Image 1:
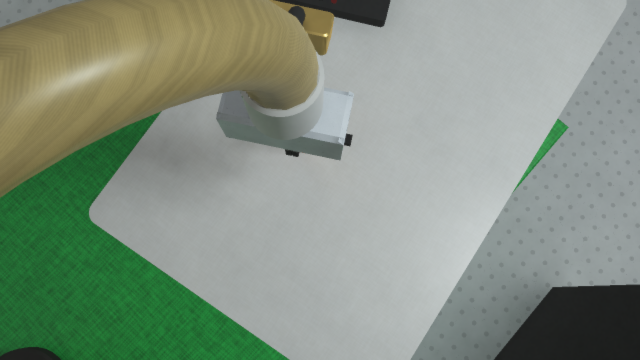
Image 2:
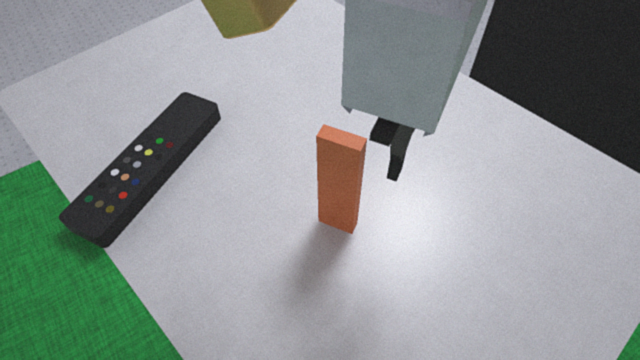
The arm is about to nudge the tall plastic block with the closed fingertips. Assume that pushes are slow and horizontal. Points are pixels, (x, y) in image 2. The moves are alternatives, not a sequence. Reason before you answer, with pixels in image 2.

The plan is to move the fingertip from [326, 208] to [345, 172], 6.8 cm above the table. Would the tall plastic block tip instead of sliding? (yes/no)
Center of mass: [339, 185]
The push is 6.8 cm up, and the edge of the base is 0.6 cm past the center of mass.
Tipping takes table friction over about 0.1, and most tables have more.
Answer: yes

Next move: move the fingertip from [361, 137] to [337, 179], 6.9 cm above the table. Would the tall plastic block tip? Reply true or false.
Center of mass: [339, 185]
The push is 6.9 cm up, and the edge of the base is 0.6 cm past the center of mass.
Tipping takes table friction over about 0.1, and most tables have more.
Answer: true
